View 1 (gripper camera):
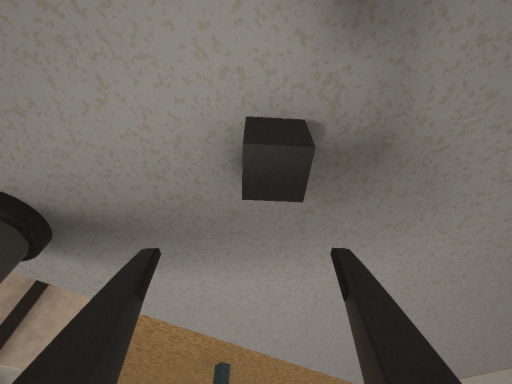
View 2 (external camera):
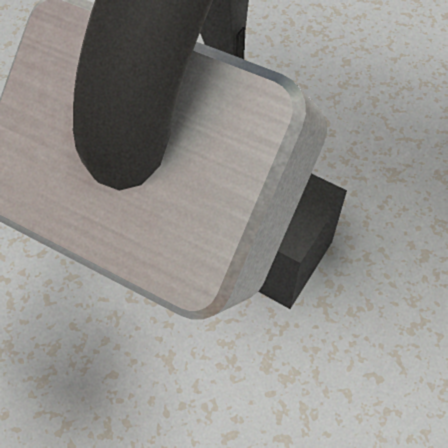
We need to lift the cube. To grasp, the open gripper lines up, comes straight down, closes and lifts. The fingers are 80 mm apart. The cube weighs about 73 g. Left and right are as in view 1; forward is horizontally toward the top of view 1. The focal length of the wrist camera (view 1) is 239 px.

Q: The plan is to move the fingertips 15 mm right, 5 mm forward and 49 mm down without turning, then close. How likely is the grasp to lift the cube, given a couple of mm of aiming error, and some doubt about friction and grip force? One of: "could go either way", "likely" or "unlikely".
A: unlikely

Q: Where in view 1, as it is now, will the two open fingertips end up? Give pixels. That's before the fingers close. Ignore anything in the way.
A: (208, 182) and (338, 181)

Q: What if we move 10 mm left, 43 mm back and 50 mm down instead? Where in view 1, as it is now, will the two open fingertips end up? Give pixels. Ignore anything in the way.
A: (182, 232) and (290, 232)

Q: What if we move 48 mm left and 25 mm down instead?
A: (88, 214) and (233, 213)

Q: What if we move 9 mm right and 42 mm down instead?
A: (197, 194) and (329, 194)
